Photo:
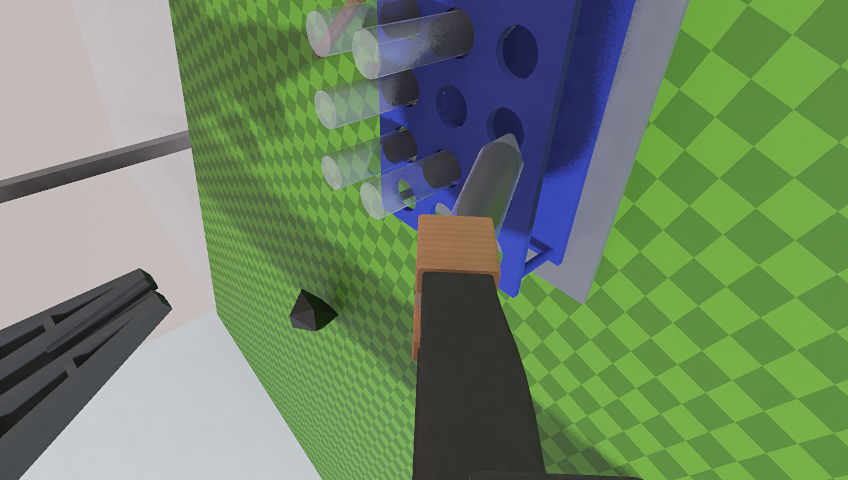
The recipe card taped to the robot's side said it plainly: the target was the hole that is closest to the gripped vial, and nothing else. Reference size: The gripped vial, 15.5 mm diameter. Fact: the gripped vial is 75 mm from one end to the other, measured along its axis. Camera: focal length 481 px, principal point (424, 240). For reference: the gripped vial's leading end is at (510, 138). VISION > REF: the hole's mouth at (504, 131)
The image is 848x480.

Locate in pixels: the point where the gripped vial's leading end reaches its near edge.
(514, 135)
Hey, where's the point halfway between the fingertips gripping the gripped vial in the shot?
(450, 265)
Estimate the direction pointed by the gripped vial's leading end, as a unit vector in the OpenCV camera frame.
[0.34, -0.70, 0.63]
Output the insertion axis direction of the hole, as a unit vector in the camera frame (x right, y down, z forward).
[0.74, -0.40, 0.55]
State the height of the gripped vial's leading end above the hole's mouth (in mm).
5.9 mm
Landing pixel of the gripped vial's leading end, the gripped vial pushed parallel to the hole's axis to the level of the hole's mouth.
(520, 133)
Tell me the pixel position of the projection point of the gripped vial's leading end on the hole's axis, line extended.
(494, 135)
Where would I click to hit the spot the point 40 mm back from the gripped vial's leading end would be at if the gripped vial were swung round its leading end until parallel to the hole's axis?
(427, 174)
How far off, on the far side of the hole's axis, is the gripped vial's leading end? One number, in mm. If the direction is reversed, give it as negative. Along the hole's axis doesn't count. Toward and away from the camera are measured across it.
-6.7
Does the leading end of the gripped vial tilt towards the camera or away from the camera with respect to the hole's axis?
Away
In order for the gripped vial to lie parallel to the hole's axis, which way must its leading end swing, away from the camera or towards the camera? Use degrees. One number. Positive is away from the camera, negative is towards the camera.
-16
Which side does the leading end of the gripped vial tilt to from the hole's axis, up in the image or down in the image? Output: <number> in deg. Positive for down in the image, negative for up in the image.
-25
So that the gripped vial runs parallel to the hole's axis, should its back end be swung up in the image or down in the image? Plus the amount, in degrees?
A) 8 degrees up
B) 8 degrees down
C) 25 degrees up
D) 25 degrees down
C
